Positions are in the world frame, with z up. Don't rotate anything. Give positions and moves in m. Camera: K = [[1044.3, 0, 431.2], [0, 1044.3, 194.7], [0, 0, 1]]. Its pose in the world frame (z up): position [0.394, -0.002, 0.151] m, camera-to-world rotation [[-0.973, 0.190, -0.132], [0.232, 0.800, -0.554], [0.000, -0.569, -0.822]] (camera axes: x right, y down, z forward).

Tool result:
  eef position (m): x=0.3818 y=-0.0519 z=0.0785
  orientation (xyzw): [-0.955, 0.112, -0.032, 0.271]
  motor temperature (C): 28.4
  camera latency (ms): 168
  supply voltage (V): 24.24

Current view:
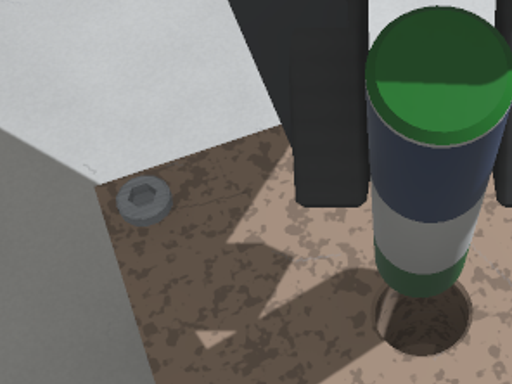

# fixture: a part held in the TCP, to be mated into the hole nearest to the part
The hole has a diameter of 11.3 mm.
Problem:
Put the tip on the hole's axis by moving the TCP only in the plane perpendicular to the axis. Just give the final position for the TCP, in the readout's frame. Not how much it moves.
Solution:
x=0.3824 y=-0.0486 z=0.0785
